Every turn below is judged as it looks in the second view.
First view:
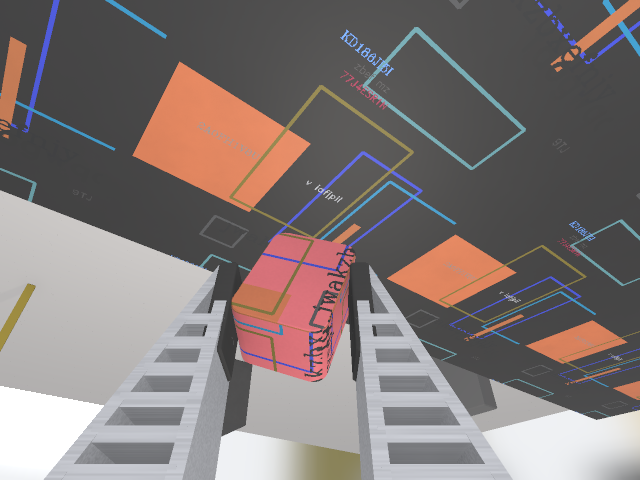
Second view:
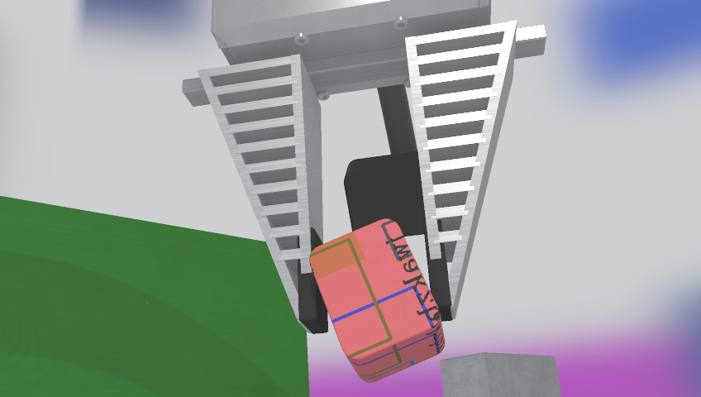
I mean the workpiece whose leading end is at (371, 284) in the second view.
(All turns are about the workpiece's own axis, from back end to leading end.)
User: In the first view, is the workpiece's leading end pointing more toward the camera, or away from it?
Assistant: Away

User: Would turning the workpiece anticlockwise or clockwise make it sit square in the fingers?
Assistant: Clockwise

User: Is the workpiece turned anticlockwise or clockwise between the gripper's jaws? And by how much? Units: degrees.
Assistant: Anticlockwise, 18 degrees

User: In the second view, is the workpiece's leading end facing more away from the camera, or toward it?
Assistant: Toward
